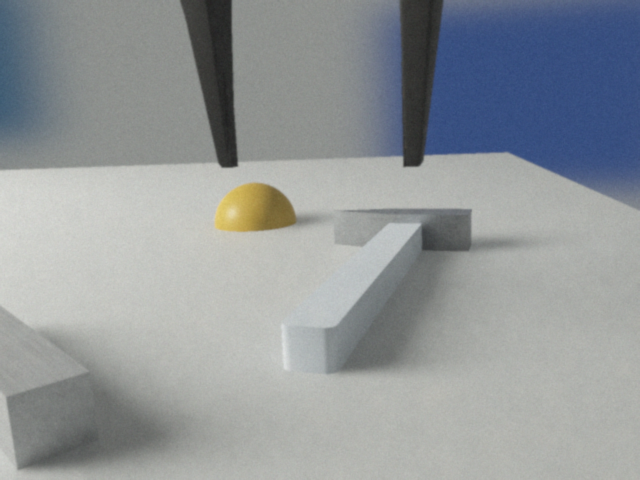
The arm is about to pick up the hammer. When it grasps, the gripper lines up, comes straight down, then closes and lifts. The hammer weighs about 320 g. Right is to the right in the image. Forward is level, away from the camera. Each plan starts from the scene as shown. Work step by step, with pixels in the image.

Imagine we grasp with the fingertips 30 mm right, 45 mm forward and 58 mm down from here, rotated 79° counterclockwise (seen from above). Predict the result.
Open fingertips: [342, 294] and [415, 257]
Their height above the table: 9 mm
Way in: a finger hits the hammer at [336, 276].
Answer: A finger hits the hammer on the way in.

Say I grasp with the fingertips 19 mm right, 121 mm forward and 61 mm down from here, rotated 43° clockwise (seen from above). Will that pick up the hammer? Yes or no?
Open fingertips: [326, 236] and [382, 258]
Their height above the table: 6 mm
Way in: a finger hits the hammer at [377, 241].
Answer: No
